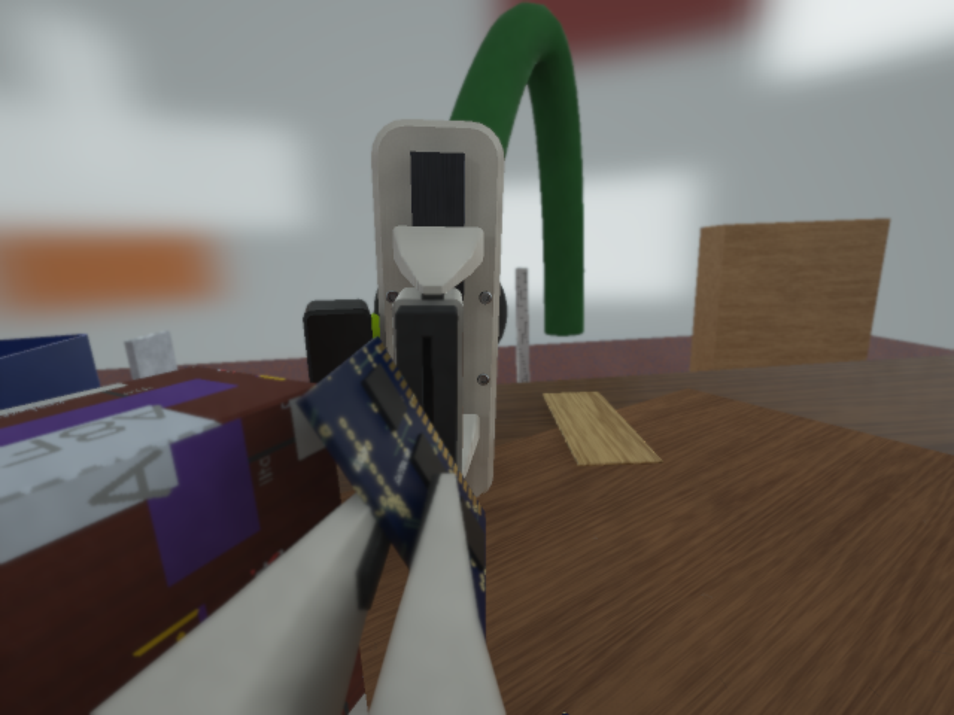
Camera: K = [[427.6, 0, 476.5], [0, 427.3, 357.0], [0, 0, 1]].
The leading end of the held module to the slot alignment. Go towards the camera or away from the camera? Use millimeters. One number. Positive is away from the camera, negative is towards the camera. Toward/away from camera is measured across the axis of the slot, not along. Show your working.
Leading end at (431, 430), slot at (428, 427)
Gap along the axis ≈ 12.9 mm
Pushed straight in, it lands at (433, 403)
Its miss has a component of 23.9 px towards the camera
Scale that way ≈ 3.98 px/mm
Offset = 23.9 / 3.98 = 6.0 mm
Answer: 6.0
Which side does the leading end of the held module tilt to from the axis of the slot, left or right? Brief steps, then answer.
Leading end at (431, 430)
30 mm back along its center line: (403, 526)
If it were straight, that would be at (423, 537)
The difference has a component of 20.3 px left
At about 7.7 px/mm, that's 20.3 / 7.7 = 2.6 mm
Its back end leans asin(2.6 / 30) = 5° that way, so its leading end points right
Answer: Right
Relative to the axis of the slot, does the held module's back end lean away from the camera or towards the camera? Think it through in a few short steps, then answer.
If it were straight, the held module would be seen about 28° from end-on
It's seen about 25° from end-on
Its back end leans 28 - 25 = 3° towards the camera, so its leading end points away from the camera
Answer: Towards
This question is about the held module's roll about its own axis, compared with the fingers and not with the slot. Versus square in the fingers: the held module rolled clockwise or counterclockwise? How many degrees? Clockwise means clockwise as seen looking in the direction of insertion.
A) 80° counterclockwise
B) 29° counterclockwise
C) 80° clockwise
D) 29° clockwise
B
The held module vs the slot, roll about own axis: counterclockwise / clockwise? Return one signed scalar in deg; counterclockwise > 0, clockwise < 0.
29
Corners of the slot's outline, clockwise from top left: (422, 337), (431, 337), (433, 506), (425, 506)
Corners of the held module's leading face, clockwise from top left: (372, 340), (379, 336), (485, 511), (478, 514)
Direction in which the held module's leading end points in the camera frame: [0.02, -0.25, 0.97]
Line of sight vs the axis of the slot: 27°
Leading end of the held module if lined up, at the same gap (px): (425, 456)
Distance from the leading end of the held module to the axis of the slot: 6.0 mm
